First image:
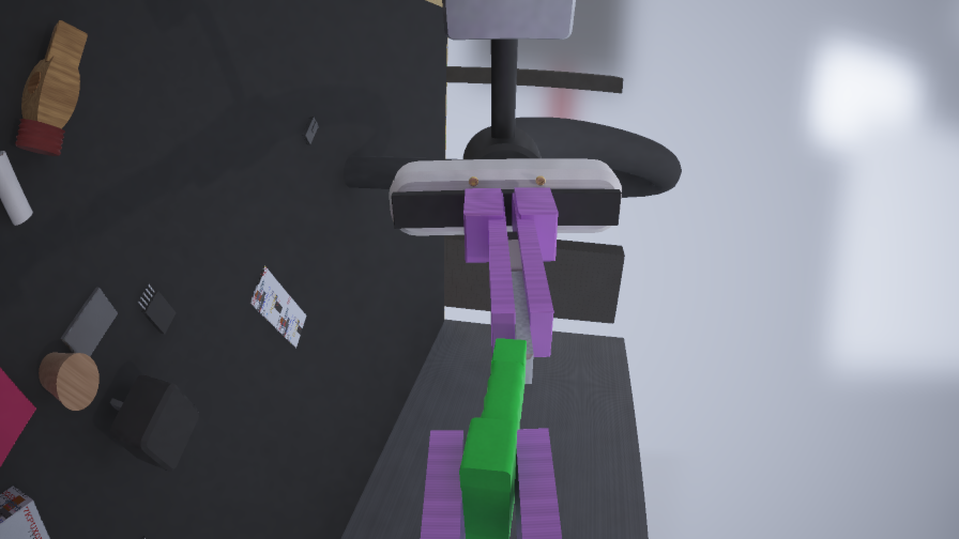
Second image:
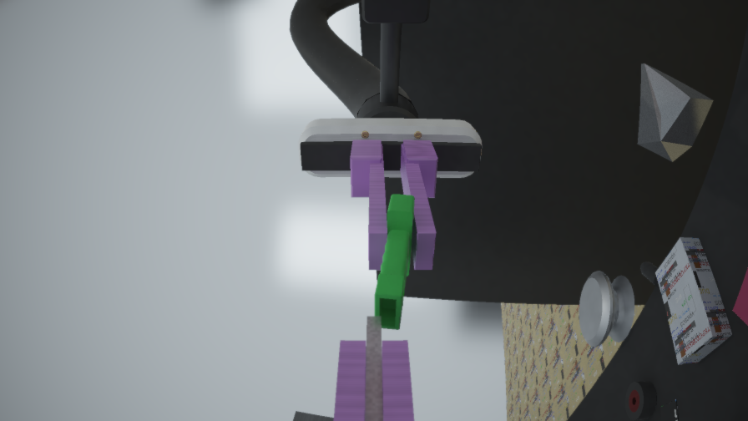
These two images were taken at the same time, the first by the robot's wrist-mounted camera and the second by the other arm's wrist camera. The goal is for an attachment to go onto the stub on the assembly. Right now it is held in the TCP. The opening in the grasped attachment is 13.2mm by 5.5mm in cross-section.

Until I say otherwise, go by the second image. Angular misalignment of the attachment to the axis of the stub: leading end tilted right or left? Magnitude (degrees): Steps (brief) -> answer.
Leading end at x=387, y=312
50 mm back along its center line: x=400, y=232
If it were straight, that would be at x=384, y=233
The difference has a component of 16.3 px right
At about 2.27 px/mm, that's 16.3 / 2.27 = 7.2 mm
Its rear end leans asin(7.2 / 50) = 8° that way, so its leading end points left
Answer: left, 8 deg
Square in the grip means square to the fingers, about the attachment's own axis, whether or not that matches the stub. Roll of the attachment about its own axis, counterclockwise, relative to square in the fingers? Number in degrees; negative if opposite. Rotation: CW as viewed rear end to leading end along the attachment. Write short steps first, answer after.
Across its leading end, its midline runs from x=374, y=311 to x=400, y=314
Square in the fingers, that would run from x=374, y=311 to x=400, y=314
So it's rolled about 0°
Answer: 0
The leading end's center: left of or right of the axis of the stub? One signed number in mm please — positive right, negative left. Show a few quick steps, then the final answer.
Leading end at x=387, y=312, stub at x=374, y=326
Gap along the axis ≈ 1.0 mm
Pushed straight on, it lands at x=387, y=315
Its miss has a component of 13.8 px right
Scale that way ≈ 2.94 px/mm
Offset = 13.8 / 2.94 = 4.7 mm
Answer: +4.7
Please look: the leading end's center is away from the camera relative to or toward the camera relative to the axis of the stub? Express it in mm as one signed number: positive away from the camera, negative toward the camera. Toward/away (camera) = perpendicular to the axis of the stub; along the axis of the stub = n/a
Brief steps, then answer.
The second image: leading end at x=387, y=312, stub at x=374, y=326
The first image: leading end at x=510, y=360, stub at x=525, y=372
Let g be the gap along the axis, d the offset away from the second image's camera, and s the offset to the right in the second image
s ≈ 4.7 mm
In the second image it looks 4.6 mm out along the axis: 0.72 g - 0.69 d + 0.02 s = 4.6
In the first image it looks -3.8 mm out along the axis: 0.67 g + 0.74 d - 0.1 s = -3.8
Solving: g = 1.0 mm, d = -5.4 mm
Answer: -5.4
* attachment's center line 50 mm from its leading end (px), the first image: x=488, y=499
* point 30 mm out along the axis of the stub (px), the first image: x=532, y=447
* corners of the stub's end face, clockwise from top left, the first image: x=521, y=359, x=529, y=359, x=528, y=383, x=520, y=384
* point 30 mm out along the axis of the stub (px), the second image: x=374, y=272
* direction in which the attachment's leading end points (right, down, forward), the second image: [-0.14, 0.50, -0.86]
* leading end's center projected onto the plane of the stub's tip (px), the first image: x=510, y=358
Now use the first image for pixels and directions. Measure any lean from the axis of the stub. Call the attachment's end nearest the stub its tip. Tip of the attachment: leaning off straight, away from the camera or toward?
Away
